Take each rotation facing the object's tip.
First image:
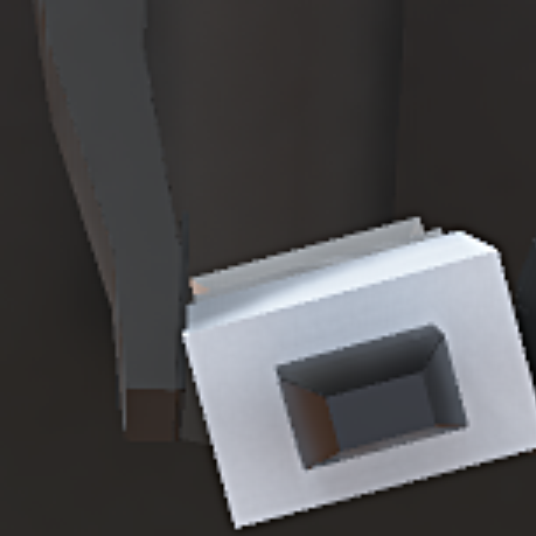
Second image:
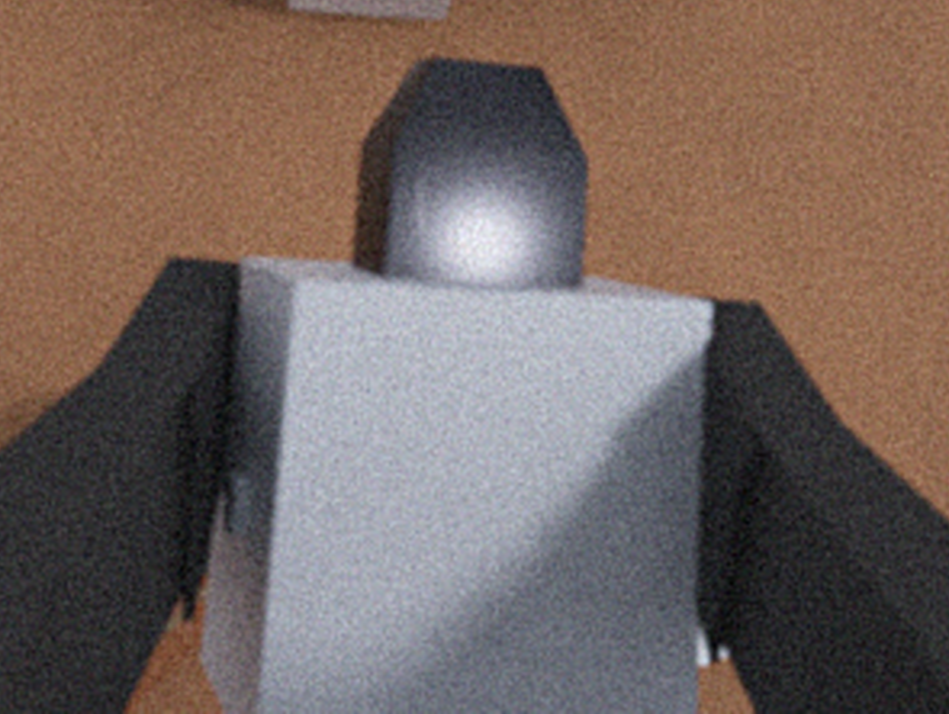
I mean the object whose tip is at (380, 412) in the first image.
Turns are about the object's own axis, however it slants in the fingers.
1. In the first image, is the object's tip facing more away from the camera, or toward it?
Toward
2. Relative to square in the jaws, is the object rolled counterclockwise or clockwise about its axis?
Counterclockwise
